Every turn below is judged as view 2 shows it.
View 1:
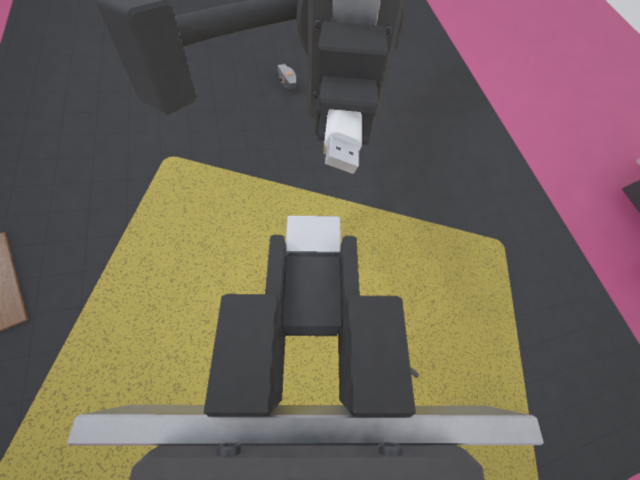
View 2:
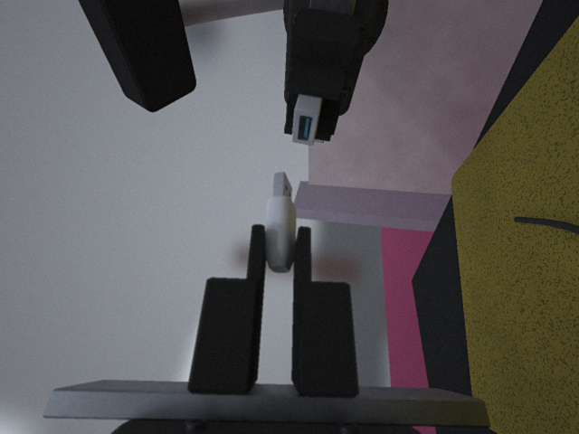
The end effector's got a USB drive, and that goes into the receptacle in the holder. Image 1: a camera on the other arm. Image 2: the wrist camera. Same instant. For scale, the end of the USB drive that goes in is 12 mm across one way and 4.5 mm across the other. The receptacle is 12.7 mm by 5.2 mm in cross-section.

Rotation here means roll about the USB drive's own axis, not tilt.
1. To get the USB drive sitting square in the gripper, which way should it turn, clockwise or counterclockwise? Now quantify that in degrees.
clockwise, 18°

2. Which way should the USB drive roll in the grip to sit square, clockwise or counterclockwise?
clockwise
